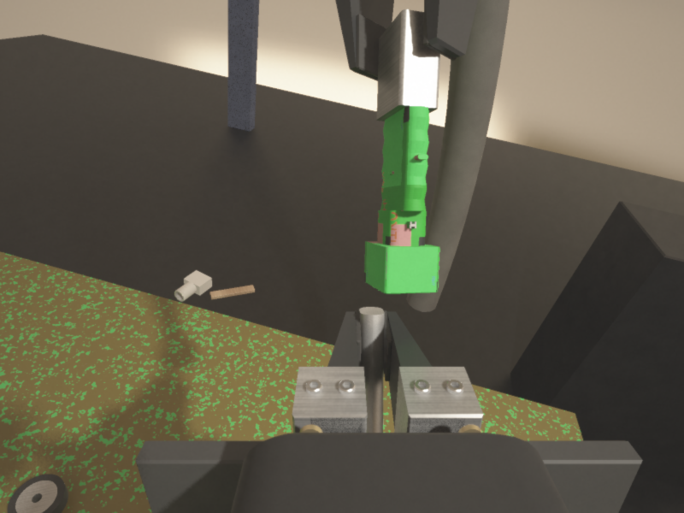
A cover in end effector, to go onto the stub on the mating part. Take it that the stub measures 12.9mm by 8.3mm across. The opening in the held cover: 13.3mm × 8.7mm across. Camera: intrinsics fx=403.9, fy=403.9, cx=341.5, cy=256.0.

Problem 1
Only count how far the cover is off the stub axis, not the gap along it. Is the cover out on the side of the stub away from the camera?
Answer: Yes

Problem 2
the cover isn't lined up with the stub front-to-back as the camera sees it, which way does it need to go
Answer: forward, toward the camera

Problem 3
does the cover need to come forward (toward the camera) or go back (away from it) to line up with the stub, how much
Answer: forward, 5.2 mm

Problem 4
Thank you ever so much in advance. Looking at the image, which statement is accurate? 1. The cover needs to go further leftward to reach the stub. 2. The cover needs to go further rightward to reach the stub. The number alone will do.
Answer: 1

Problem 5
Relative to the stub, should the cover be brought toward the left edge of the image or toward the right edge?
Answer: It should be brought toward the left edge.
